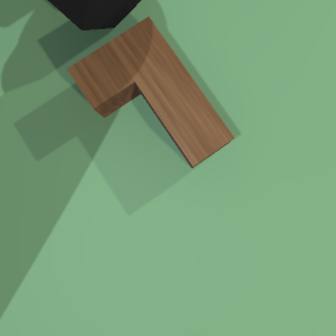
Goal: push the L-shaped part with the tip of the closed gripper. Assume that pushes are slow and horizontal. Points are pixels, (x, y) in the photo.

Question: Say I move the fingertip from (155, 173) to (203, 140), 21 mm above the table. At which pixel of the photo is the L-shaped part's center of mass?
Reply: (155, 92)

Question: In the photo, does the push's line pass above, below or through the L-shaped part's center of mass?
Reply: Below it

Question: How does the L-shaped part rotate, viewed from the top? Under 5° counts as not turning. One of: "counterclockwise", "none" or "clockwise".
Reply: counterclockwise
